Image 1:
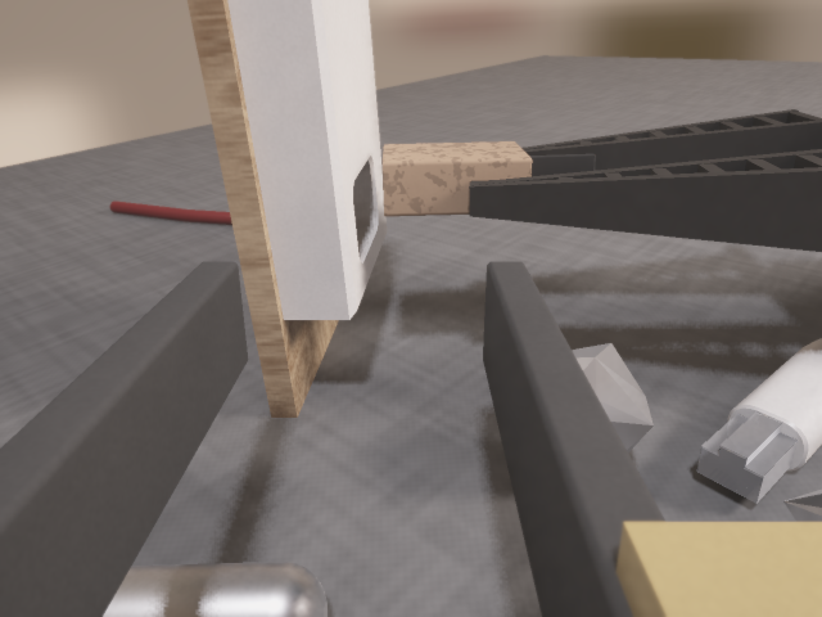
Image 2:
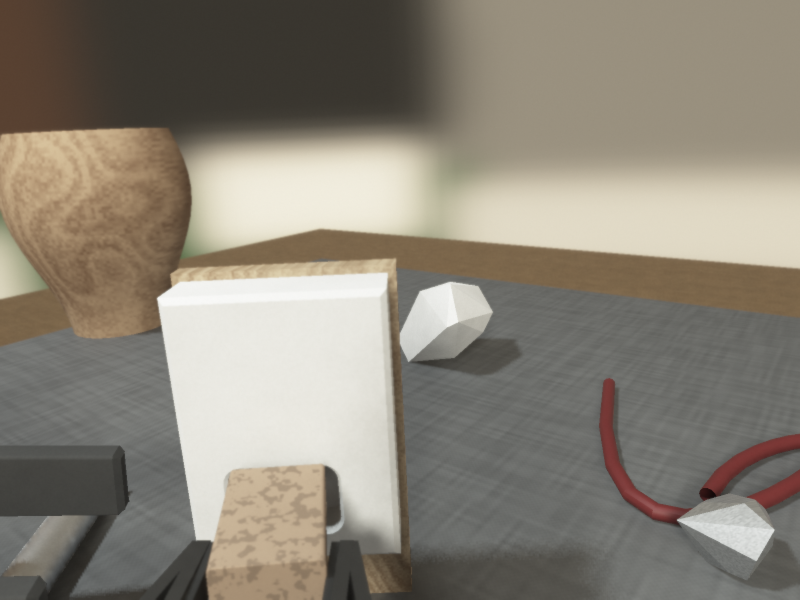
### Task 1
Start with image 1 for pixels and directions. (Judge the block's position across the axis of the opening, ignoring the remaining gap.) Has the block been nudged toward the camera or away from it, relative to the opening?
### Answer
Toward it

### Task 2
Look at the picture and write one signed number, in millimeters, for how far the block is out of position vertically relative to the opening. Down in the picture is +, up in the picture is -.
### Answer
-7 mm

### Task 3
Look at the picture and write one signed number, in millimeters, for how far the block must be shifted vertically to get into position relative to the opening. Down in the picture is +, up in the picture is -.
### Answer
+7 mm

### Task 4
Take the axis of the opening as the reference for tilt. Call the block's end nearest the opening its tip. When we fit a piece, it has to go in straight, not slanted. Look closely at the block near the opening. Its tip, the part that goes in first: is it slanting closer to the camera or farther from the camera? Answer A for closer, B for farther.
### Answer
A
